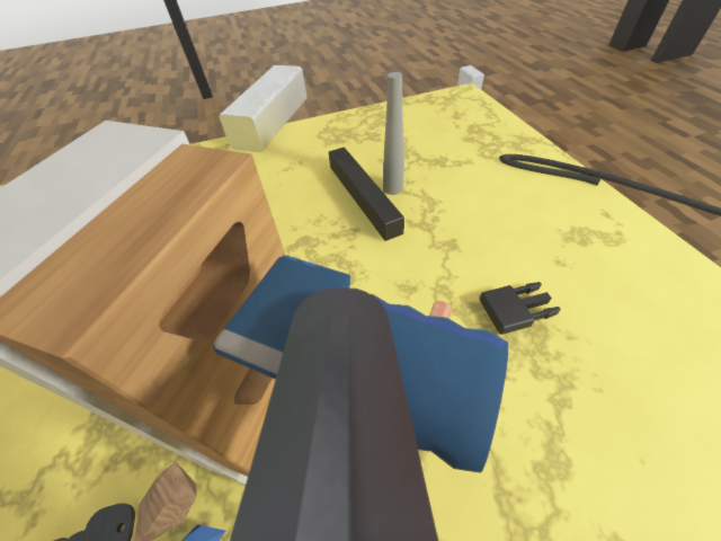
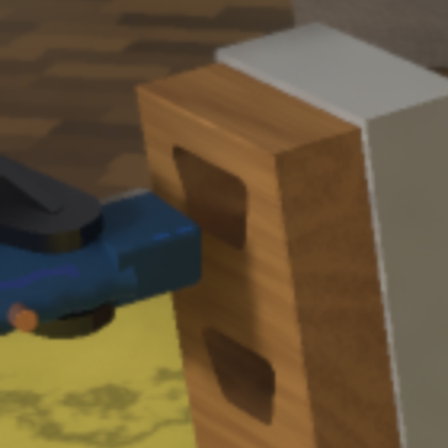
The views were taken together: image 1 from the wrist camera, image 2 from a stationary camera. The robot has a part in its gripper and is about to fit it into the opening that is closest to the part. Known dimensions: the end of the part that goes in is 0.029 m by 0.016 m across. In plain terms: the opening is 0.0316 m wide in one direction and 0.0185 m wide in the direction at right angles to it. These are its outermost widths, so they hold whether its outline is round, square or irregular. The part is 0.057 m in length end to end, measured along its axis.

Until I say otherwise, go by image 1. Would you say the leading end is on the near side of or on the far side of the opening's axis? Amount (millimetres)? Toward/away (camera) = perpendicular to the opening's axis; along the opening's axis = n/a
5 mm to the far side
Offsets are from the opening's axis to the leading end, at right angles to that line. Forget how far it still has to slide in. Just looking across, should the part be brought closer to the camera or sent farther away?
closer
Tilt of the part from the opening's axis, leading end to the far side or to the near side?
Far side
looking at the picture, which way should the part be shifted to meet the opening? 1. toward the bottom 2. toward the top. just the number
2
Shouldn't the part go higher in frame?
Yes
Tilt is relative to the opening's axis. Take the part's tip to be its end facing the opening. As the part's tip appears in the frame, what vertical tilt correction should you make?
Tip tilted down
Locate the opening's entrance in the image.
[217, 288]
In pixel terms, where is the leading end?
[258, 313]
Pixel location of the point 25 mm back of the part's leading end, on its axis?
[350, 347]
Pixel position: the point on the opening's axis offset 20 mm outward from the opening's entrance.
[292, 308]
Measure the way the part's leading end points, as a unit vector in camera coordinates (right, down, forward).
[-0.92, -0.27, 0.29]
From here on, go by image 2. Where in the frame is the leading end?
[177, 238]
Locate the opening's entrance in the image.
[213, 200]
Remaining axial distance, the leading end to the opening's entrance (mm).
10 mm
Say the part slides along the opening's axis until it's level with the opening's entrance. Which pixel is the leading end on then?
[216, 225]
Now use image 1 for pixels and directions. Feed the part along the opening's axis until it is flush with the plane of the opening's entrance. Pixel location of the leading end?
[225, 304]
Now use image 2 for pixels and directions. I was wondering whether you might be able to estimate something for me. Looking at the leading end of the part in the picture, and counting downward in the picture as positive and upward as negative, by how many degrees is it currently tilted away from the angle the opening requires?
+2°
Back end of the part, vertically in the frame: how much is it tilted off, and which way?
2°, up
